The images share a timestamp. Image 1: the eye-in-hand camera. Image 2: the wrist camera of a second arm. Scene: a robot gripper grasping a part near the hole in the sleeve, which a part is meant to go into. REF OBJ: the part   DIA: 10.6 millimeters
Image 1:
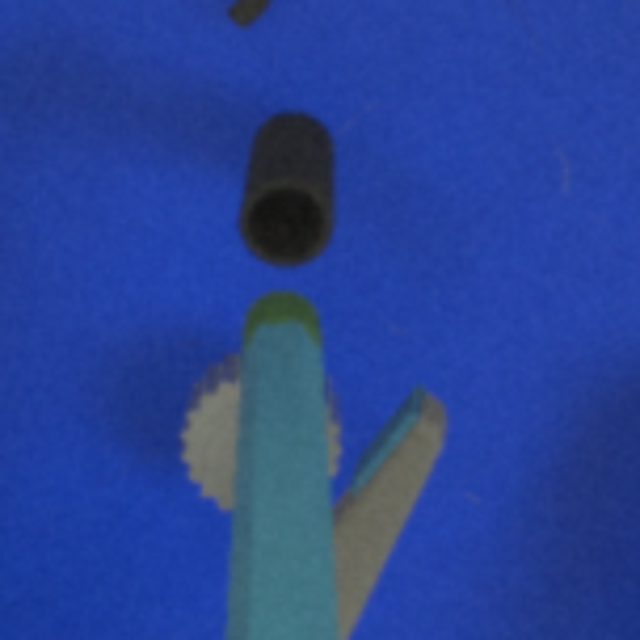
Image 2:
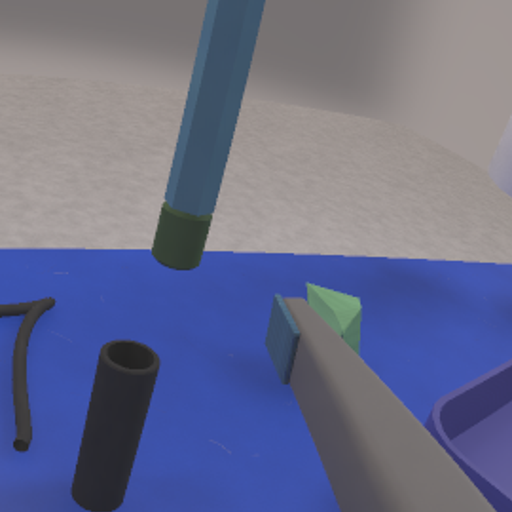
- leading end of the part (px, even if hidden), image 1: [281, 323]
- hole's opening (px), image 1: [286, 223]
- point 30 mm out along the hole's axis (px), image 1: [280, 286]
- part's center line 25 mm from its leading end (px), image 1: [281, 391]
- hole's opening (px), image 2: [130, 355]
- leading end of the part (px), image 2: [174, 261]
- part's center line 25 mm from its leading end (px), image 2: [202, 148]
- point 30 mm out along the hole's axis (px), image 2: [156, 238]
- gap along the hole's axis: 27.6 mm
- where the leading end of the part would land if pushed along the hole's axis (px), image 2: [148, 369]
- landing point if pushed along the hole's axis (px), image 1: [286, 262]

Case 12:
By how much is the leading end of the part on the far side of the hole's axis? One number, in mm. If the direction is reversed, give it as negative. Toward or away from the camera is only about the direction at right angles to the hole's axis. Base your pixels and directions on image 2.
-4.0

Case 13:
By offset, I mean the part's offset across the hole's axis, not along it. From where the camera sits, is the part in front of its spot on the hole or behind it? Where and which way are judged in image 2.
in front

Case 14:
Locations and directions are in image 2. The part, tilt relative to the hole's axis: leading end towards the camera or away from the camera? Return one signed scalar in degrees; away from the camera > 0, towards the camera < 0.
-1

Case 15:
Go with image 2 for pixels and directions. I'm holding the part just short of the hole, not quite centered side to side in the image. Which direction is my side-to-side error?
Rightward.

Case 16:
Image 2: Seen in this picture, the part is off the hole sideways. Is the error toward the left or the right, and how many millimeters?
Toward the right, 4.7 mm
